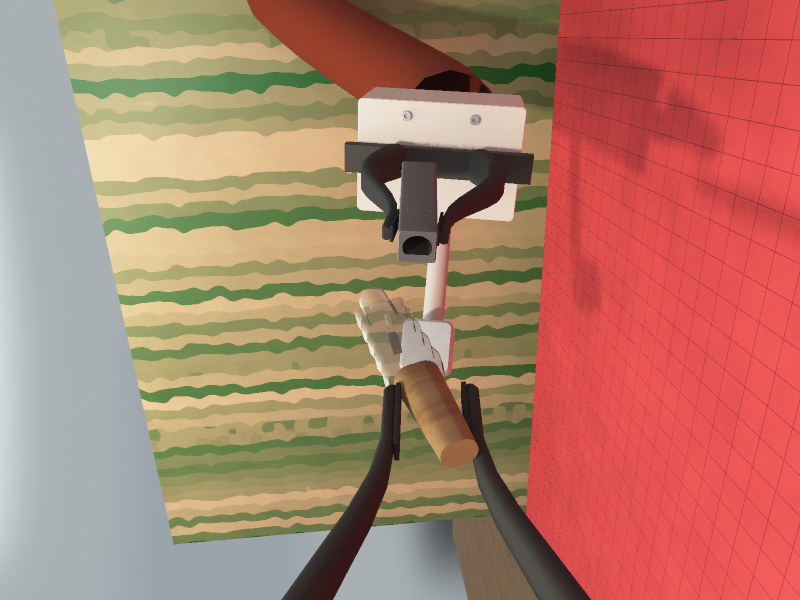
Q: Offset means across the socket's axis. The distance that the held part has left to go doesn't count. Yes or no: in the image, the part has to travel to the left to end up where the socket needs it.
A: No
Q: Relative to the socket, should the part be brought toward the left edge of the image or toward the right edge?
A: It should be brought toward the right edge.
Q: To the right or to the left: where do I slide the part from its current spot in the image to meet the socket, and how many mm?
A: To the right, 13.9 mm
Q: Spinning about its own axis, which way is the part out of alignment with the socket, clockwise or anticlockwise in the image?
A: It's out anticlockwise.
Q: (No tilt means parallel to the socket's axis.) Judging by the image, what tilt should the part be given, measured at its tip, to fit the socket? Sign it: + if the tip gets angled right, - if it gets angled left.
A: 15°
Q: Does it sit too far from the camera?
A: Yes.
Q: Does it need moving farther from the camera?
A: No.
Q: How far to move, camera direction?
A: 14.2 mm toward the camera.
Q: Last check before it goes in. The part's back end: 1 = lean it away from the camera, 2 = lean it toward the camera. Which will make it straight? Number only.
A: 1
